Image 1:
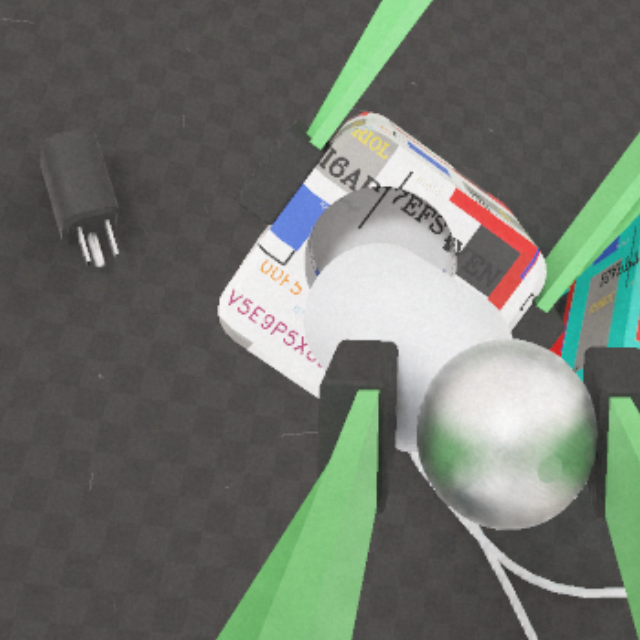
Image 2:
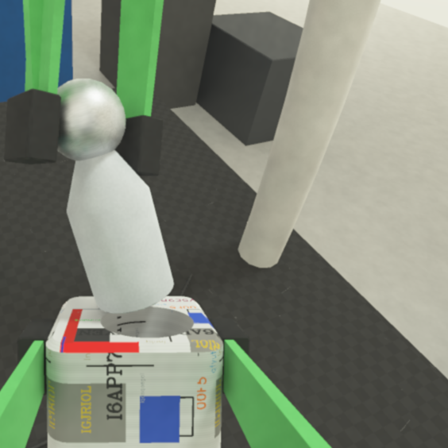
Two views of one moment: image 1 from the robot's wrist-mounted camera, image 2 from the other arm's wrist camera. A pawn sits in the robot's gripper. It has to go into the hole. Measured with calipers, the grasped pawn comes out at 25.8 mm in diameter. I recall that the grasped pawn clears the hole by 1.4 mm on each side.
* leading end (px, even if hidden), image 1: (372, 312)
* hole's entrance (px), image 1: (381, 261)
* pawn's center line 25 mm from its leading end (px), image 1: (421, 355)
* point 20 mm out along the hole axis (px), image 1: (380, 288)
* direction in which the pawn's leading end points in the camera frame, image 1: [-0.40, -0.09, 0.91]
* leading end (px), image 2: (134, 292)
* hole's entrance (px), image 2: (146, 320)
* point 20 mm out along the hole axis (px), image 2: (147, 256)
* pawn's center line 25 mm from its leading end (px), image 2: (114, 220)
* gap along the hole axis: 7 mm
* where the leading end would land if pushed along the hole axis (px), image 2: (134, 313)
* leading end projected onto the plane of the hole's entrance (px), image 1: (373, 302)
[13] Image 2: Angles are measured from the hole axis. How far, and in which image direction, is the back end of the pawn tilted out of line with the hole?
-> 15° to the left
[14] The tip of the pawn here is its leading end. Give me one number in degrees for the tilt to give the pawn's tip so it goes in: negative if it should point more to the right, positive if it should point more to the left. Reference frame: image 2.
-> +15°
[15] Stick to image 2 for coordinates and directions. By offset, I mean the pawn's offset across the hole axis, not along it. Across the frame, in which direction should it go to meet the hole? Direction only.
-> right
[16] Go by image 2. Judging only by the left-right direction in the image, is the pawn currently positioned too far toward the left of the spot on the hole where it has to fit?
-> Yes
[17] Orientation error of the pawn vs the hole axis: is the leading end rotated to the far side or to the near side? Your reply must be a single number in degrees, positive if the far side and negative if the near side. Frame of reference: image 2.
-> 12
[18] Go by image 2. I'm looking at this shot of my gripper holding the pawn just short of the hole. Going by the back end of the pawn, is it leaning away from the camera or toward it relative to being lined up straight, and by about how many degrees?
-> Toward the camera, 12°
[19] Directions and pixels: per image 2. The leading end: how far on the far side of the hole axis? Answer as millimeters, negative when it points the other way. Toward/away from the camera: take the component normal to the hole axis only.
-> 7
